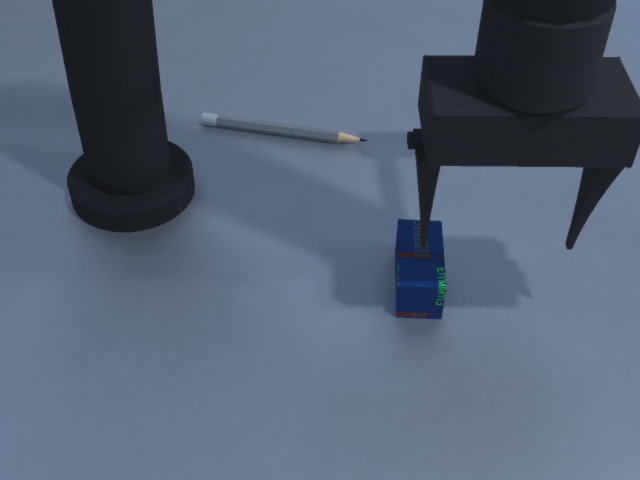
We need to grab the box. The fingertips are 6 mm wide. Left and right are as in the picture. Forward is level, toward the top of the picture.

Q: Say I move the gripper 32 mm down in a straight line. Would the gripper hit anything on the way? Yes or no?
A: Yes
